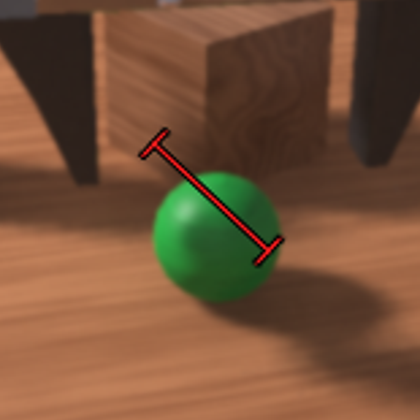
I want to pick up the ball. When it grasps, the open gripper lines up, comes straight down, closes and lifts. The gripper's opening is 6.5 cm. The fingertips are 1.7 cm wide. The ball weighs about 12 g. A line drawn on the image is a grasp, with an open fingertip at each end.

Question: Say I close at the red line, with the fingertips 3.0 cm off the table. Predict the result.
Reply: It slips out of the fingers as they lift.
